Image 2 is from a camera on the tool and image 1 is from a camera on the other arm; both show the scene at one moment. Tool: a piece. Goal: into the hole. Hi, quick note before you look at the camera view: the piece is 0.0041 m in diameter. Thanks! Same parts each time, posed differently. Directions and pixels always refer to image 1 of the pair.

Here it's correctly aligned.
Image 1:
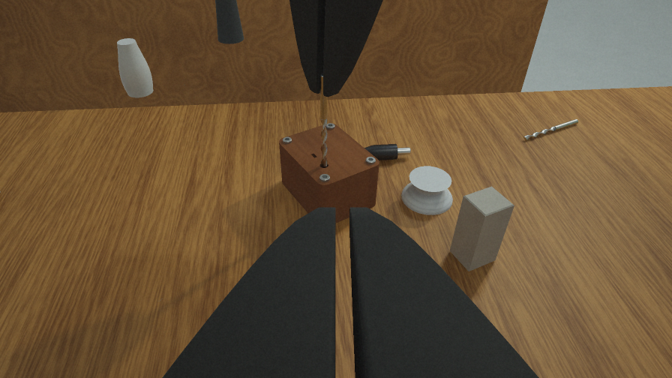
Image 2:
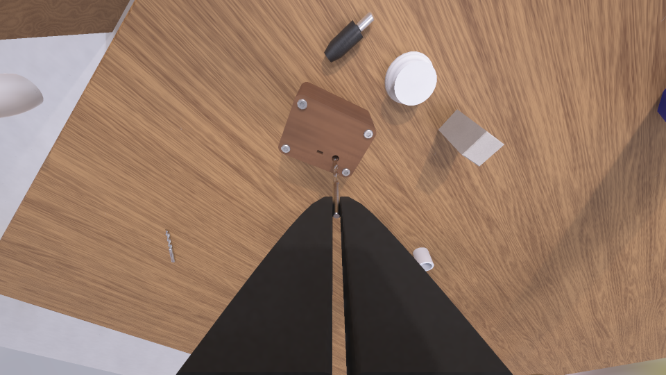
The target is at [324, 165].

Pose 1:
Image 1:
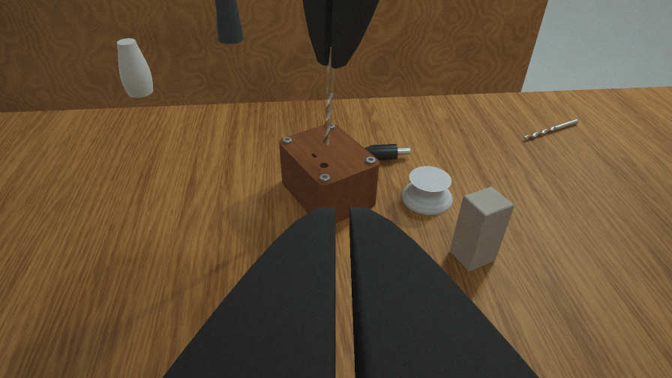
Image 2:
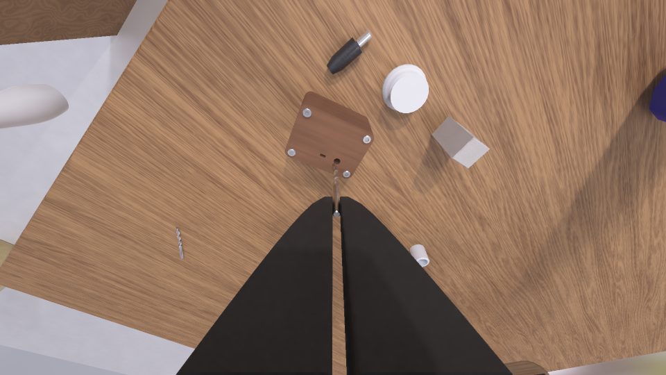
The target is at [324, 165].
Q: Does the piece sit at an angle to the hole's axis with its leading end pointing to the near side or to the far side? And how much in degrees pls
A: 4° to the near side
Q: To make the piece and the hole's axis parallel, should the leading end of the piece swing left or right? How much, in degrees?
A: 3° right
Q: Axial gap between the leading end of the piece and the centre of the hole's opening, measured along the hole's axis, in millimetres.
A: 12.8 mm
